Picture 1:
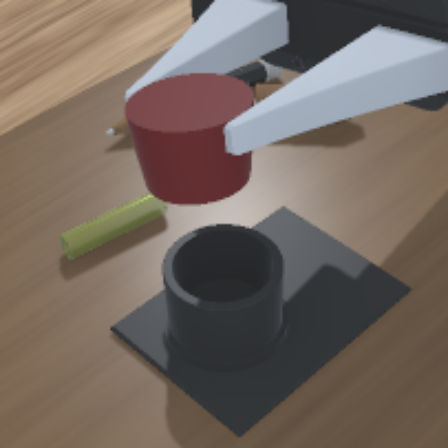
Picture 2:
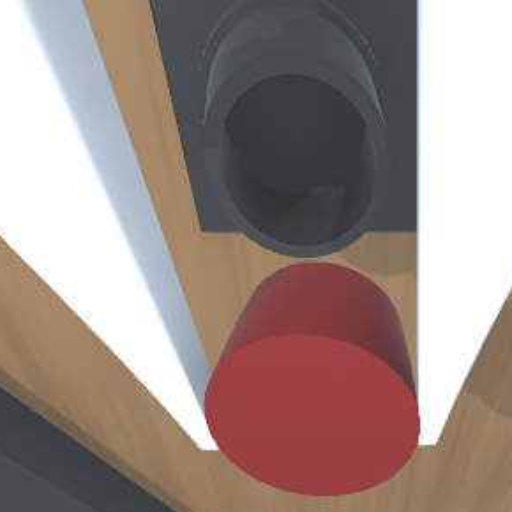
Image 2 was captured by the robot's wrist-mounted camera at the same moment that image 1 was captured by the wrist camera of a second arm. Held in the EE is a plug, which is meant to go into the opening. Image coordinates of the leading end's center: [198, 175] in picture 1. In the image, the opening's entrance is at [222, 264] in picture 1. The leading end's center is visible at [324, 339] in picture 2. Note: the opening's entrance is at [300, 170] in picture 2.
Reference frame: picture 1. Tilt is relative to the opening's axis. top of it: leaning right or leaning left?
left
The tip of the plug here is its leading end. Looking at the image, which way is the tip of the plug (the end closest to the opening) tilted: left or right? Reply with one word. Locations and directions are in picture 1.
right
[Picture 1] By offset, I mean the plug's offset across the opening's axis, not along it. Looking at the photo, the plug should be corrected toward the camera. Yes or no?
No
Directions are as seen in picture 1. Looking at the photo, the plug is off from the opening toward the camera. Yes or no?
Yes
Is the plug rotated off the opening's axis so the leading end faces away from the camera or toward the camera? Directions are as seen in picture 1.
Toward
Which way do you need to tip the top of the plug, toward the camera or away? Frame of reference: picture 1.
toward
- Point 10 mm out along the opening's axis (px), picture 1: [221, 241]
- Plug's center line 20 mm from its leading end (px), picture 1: [190, 112]
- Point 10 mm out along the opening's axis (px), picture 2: [302, 194]
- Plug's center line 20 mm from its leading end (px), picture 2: [316, 412]
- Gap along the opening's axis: 43.4 mm
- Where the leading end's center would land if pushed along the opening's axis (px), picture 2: [311, 216]
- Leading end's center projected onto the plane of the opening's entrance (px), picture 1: [205, 283]
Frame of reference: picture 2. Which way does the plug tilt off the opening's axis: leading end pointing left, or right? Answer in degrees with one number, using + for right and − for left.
7.6
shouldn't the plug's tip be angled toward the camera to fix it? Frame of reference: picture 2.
yes
